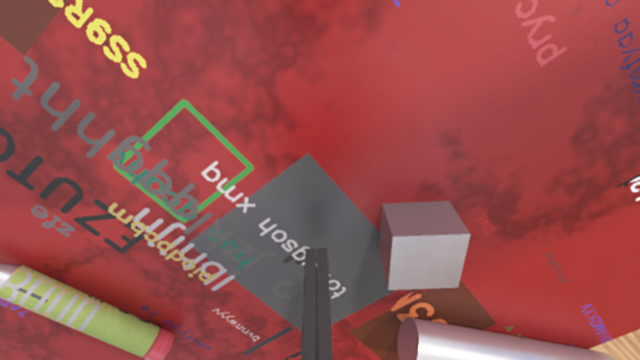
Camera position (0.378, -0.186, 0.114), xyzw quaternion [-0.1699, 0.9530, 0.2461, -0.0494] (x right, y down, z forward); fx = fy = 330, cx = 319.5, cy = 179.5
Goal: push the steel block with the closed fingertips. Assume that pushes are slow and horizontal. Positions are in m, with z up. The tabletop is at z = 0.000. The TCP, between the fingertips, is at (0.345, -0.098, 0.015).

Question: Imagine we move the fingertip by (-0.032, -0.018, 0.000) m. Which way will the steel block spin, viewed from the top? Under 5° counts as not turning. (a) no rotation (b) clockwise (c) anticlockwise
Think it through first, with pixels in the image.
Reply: The push goes from (316, 265) to (408, 252).
In the image, it goes mostly right.
The center of mass is at (419, 244). Projected to the push's height, it's at (422, 251).
The push's line passes through the center of mass.
Pushing right, through the center of mass, slides it with almost no turn.
Answer: a

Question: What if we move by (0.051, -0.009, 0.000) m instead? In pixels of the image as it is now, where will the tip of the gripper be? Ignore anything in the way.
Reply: (192, 211)

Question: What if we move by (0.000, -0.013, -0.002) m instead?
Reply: (328, 237)
